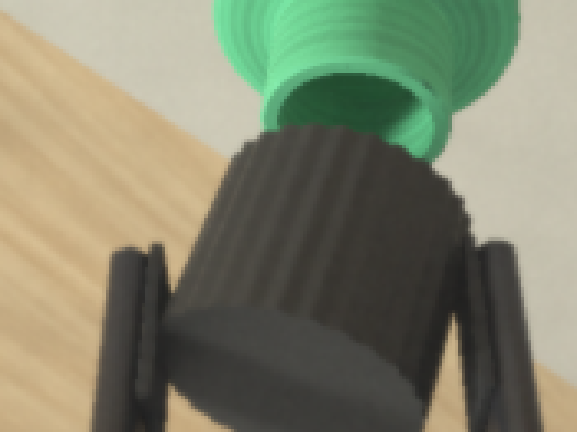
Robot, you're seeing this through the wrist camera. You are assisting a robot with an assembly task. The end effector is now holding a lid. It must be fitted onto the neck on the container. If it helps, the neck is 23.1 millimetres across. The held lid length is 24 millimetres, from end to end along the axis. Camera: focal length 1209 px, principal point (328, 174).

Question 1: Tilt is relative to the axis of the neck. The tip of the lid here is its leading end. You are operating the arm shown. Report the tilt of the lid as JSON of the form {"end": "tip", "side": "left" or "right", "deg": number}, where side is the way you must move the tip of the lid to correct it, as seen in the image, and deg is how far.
{"end": "tip", "side": "left", "deg": 11}
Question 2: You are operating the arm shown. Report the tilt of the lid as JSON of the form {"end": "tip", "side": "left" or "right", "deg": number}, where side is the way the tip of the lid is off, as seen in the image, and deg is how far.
{"end": "tip", "side": "right", "deg": 11}
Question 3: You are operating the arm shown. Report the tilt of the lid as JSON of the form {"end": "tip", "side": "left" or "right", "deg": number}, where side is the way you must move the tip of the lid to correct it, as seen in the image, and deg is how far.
{"end": "tip", "side": "left", "deg": 11}
